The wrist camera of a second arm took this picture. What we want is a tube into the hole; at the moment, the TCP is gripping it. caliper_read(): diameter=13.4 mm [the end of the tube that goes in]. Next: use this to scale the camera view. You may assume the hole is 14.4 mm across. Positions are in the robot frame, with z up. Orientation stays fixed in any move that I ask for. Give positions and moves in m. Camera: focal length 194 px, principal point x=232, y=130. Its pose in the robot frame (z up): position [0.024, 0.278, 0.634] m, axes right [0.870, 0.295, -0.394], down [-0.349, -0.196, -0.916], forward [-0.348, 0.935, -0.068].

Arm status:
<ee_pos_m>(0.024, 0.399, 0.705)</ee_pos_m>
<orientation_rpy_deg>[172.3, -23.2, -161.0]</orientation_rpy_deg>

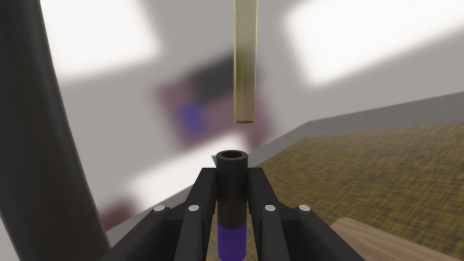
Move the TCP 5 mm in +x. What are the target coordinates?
(0.029, 0.399, 0.705)
